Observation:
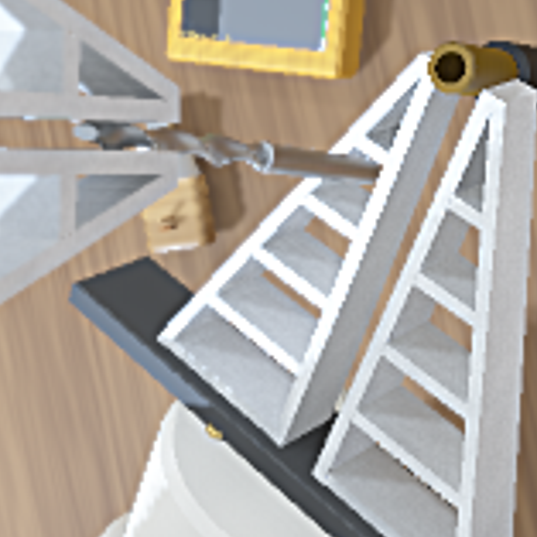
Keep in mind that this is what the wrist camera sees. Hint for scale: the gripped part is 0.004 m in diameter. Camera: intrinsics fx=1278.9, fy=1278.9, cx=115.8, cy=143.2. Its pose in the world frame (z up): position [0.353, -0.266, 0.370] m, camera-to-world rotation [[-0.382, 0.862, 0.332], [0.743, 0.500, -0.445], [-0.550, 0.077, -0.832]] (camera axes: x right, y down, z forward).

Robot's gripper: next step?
Swing the gripped part's rear end 4° toward the bottom of the picture and 3° to the near side, pivoting on its leading end. Move the gripped part 0.017 m toward the top of the picture and 0.005 m to the near side. Then push it straight in.
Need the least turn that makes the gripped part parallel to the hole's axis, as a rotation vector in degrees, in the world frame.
[-5, 3, 0]
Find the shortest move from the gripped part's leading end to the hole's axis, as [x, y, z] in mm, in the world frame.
[-17.0, -3.0, -0.8]
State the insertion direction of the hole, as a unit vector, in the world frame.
[0.02, 0.14, -0.99]
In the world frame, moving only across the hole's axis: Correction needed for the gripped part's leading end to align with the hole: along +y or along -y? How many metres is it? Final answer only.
0.003 m -y
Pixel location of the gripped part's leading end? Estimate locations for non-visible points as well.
(369, 171)
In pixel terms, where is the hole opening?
(450, 67)
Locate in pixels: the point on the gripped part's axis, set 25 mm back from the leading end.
(272, 158)
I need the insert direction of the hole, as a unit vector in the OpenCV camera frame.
[0.64, 0.01, 0.77]
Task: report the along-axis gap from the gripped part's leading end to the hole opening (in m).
0.015
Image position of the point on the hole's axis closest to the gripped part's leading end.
(406, 61)
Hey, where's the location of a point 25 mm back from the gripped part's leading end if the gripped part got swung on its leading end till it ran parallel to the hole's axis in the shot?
(279, 172)
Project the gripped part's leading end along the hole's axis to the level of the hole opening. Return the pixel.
(415, 171)
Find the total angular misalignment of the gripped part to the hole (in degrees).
5
